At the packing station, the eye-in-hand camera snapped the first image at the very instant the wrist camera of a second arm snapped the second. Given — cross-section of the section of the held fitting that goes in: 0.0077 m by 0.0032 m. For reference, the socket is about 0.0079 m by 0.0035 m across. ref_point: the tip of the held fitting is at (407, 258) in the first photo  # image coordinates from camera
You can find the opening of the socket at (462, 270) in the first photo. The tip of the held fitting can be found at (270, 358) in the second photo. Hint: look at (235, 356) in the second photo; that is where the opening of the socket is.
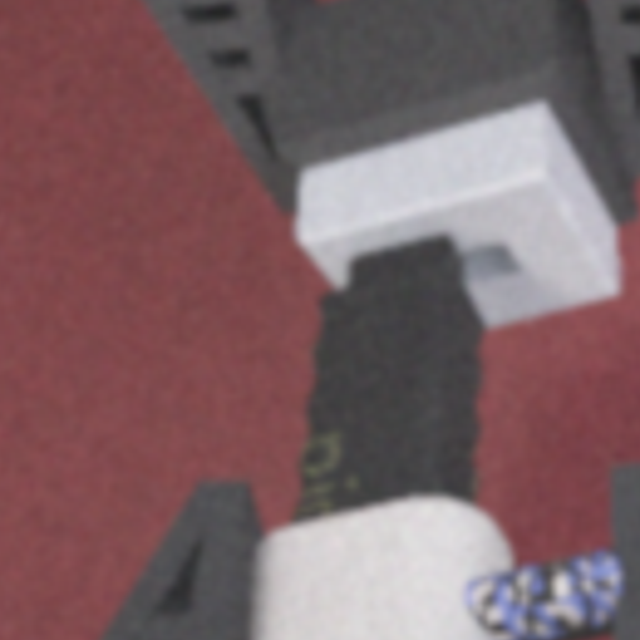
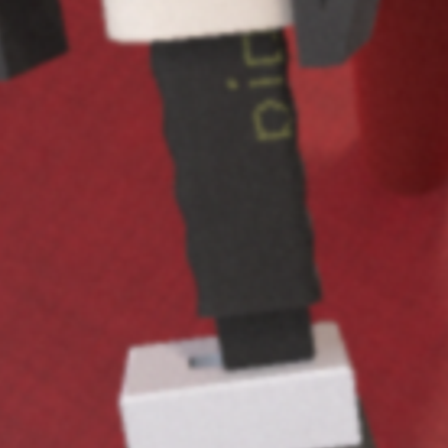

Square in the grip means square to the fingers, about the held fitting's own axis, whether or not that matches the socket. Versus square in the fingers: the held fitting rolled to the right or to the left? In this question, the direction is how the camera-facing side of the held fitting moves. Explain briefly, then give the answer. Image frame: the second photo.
Across its tip, its midline runs from (223, 365) to (316, 352)
Square in the fingers, that would run from (225, 359) to (315, 358)
So it's rolled about 15° to the right
=> right
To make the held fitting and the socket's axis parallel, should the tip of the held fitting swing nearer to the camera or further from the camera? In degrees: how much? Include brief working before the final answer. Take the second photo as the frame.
Tip at (270, 358)
20 mm back along its center line: (231, 119)
If it were straight, that would be at (234, 114)
The difference has a component of 3.4 px nearer to the camera
At about 1.7 px/mm, that's 3.4 / 1.7 = 2.0 mm
Its back end leans asin(2.0 / 20) = 6° that way, so its tip points further from the camera
=> nearer, 6 degrees
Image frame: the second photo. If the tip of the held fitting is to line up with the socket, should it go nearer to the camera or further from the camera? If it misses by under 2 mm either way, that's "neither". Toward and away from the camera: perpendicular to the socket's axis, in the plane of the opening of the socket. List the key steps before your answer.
The second photo: tip at (270, 358), socket at (235, 356)
The first photo: tip at (407, 258), socket at (462, 270)
Let g be the gap along the axis, d the offset away from the second photo's camera, and s the offset to the right in the second photo
s ≈ 2.8 mm
In the second photo it looks -0.6 mm out along the axis: 0.95 g + 0.3 d = -0.6
In the first photo it looks -3.8 mm across the axis (right is positive): 0.43 d - 0.9 s = -3.8
Solving: g = 0.3 mm, d = -3.0 mm
=> further
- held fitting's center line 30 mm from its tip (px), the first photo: (380, 601)
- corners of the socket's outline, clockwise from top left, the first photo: (400, 269), (504, 240), (524, 271), (421, 298)
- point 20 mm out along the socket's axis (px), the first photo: (460, 502)
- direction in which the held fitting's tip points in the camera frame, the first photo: [-0.08, -0.75, 0.66]
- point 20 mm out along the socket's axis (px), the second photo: (198, 118)
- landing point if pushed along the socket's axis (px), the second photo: (270, 362)
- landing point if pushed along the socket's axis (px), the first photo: (407, 254)
